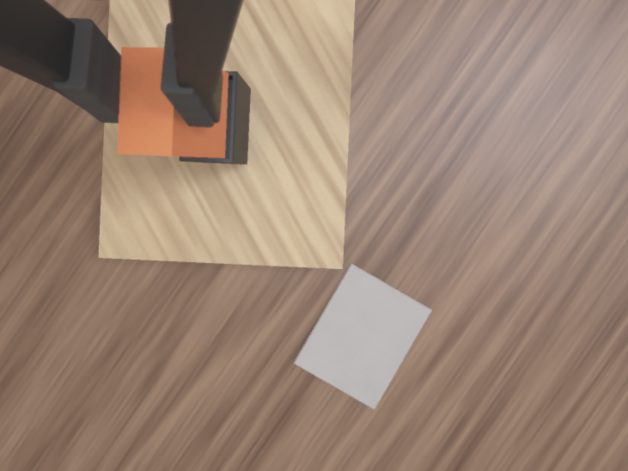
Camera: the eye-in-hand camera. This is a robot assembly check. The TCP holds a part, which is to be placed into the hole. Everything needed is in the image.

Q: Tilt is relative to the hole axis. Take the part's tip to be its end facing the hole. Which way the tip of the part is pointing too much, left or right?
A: It points too much to the right.
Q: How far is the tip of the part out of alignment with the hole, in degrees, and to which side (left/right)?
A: 9.8 degrees, right
